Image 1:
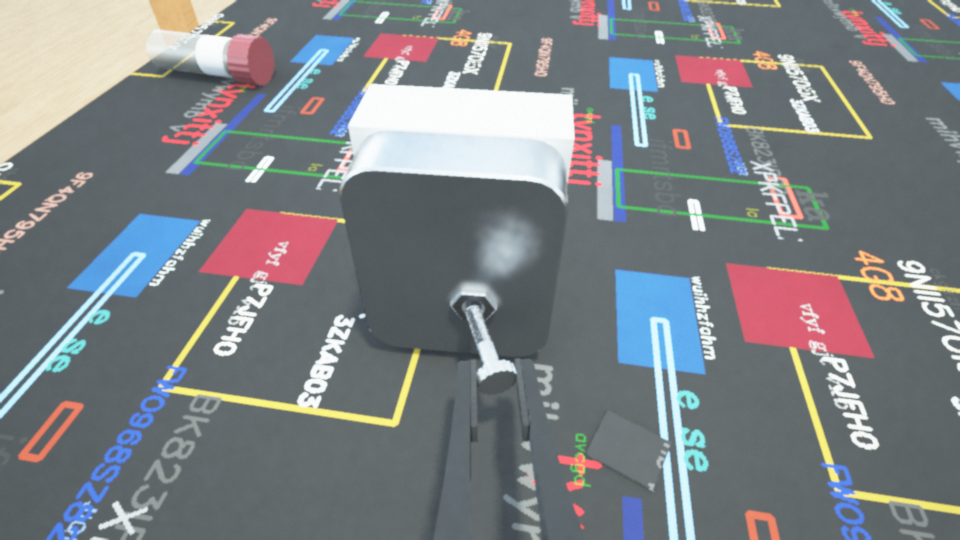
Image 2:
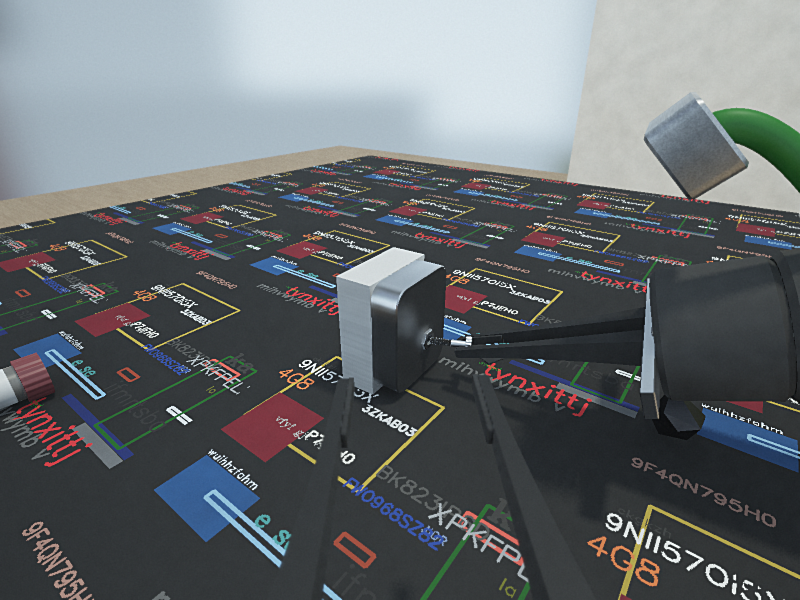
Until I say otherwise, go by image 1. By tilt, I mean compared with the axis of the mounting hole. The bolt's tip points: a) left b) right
a
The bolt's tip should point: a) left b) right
b
